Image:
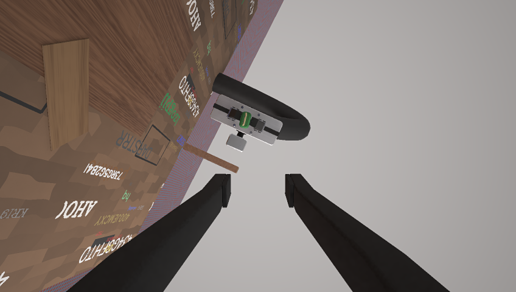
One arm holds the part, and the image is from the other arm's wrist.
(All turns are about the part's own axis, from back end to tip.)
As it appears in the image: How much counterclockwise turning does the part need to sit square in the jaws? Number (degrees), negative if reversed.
-10
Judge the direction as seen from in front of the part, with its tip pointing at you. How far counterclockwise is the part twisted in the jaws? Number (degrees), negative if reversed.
10
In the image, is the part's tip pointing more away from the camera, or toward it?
toward
